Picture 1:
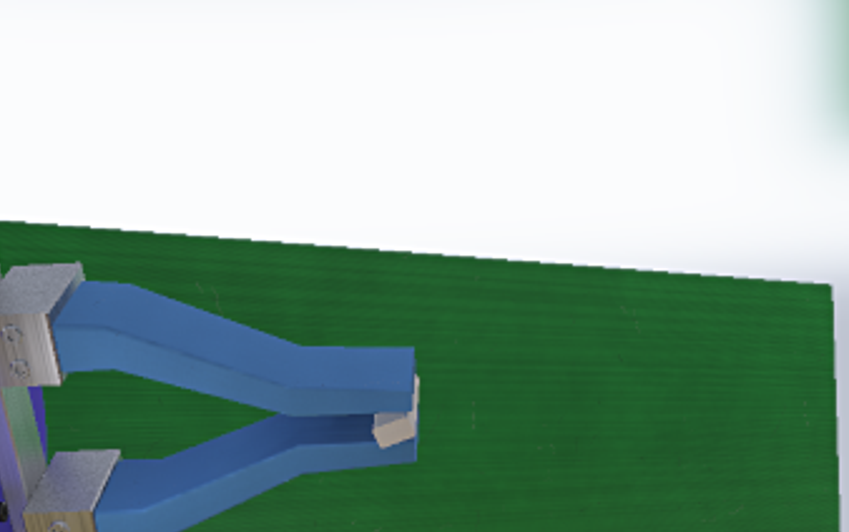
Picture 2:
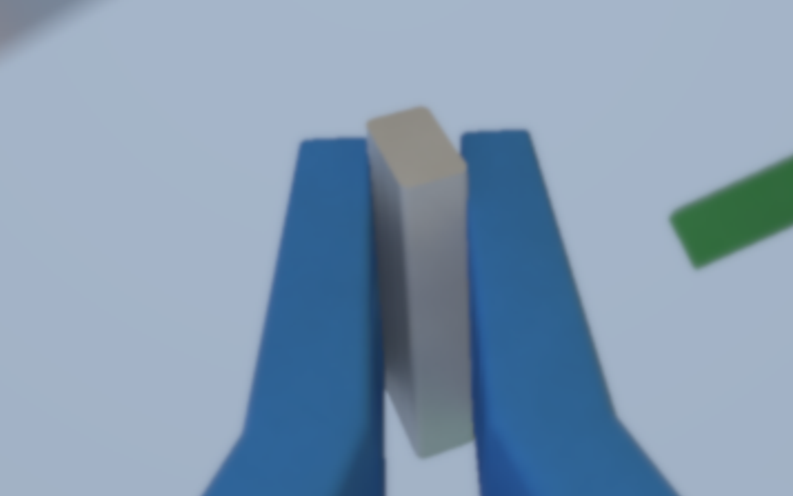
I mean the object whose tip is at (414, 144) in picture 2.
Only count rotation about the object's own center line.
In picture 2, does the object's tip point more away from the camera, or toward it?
toward
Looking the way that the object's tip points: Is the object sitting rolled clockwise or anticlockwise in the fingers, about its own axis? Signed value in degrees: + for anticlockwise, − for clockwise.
-19.4
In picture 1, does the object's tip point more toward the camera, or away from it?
toward
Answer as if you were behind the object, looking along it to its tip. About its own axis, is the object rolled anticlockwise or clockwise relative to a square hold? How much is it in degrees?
19.4° clockwise
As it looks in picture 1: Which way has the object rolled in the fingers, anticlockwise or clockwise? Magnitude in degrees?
19.4° anticlockwise
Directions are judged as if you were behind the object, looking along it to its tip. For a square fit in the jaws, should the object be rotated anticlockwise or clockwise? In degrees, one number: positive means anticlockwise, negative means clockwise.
19.4
